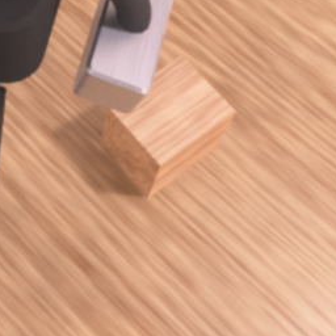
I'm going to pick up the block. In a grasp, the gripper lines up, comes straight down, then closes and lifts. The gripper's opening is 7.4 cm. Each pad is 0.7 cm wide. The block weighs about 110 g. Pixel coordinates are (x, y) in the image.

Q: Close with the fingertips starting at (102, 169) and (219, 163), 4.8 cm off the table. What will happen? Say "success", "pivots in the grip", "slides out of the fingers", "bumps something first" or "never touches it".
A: slides out of the fingers
